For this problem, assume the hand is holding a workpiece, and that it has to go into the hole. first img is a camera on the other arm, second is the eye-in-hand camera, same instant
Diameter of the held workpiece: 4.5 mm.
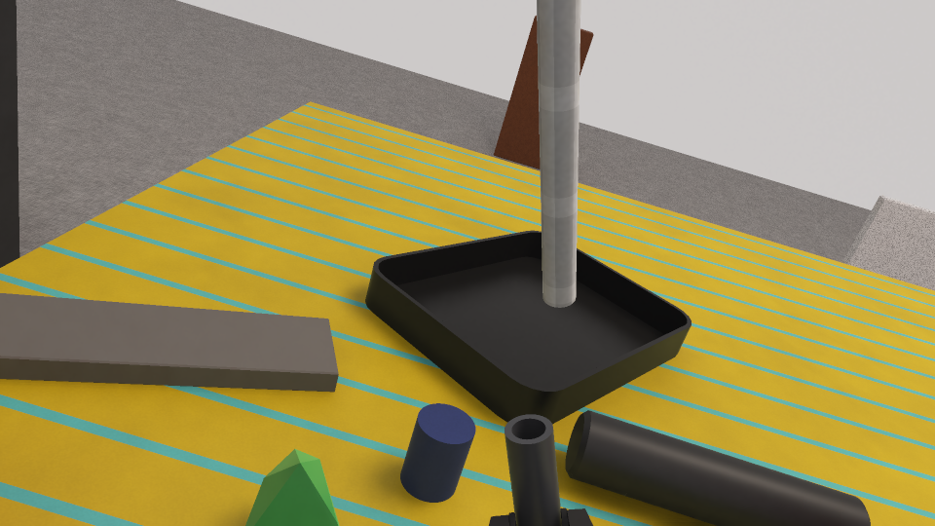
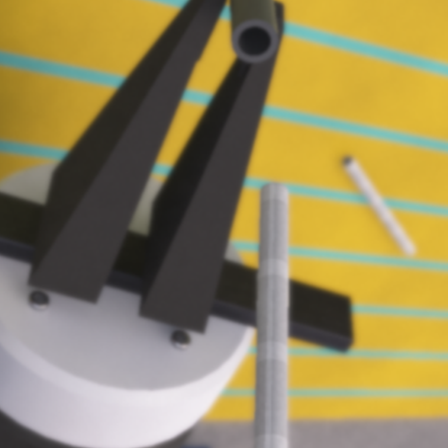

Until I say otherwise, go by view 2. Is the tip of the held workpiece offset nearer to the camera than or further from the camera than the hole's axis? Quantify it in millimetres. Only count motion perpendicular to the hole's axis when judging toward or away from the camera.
further, 11.2 mm
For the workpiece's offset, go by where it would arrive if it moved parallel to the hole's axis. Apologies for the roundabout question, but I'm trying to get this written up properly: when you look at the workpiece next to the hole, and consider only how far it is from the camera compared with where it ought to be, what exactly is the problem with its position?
It's too far from the camera
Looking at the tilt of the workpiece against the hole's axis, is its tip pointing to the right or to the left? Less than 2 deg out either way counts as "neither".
right
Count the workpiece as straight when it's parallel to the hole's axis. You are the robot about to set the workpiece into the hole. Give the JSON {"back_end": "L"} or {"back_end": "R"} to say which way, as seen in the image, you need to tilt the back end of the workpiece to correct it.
{"back_end": "R"}
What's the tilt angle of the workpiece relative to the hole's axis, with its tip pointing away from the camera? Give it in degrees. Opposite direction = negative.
-14
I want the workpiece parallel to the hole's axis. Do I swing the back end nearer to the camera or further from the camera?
nearer
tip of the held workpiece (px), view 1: (559, 296)
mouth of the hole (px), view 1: (528, 428)
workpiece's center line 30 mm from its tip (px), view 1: (558, 87)
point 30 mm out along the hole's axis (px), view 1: (510, 261)
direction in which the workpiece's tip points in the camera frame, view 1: [0.08, 0.79, 0.60]
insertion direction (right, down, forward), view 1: [0.12, 0.92, 0.37]
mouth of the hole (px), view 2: (254, 41)
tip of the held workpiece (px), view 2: (274, 191)
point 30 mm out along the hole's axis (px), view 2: (262, 139)
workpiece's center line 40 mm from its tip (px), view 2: (270, 427)
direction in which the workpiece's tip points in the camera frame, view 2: [0.06, -0.81, 0.59]
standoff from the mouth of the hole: 27.9 mm
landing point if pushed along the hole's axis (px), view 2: (265, 97)
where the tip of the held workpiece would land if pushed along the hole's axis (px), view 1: (572, 462)
